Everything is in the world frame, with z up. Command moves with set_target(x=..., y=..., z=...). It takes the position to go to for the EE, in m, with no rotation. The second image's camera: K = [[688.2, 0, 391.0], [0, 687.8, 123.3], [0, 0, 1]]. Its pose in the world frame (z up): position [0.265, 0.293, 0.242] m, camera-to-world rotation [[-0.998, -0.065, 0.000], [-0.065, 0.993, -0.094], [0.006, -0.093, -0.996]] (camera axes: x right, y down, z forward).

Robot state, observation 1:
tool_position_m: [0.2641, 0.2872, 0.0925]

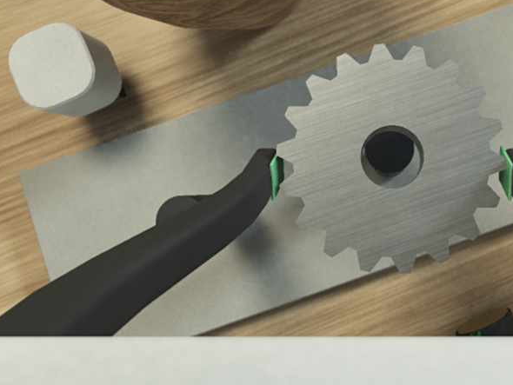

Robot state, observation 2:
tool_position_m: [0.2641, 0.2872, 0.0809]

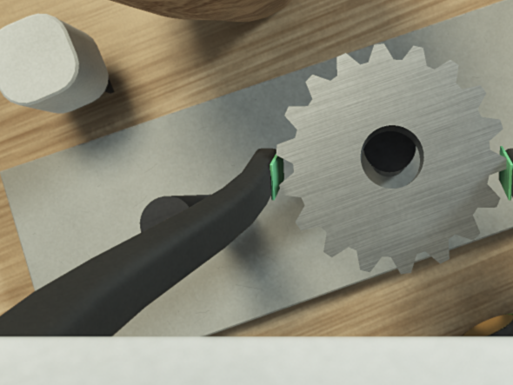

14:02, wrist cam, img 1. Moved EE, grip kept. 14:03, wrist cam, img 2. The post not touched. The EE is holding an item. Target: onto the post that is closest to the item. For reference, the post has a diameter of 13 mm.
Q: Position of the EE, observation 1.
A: [0.2641, 0.2872, 0.0925]
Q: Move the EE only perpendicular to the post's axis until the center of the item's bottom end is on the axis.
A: set_target(x=0.2645, y=0.2834, z=0.0809)
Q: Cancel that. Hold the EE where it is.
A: set_target(x=0.2641, y=0.2872, z=0.0809)
